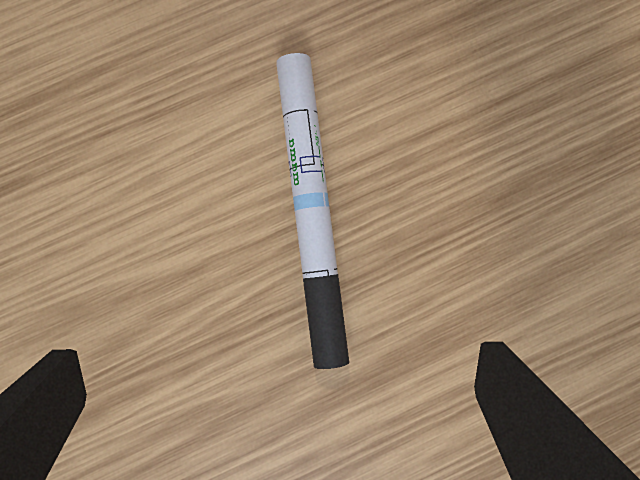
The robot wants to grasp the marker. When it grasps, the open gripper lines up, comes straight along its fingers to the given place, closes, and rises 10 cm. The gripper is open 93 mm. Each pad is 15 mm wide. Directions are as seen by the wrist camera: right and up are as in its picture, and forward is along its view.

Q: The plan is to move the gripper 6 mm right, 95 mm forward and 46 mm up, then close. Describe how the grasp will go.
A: It slips out as the fingers close.
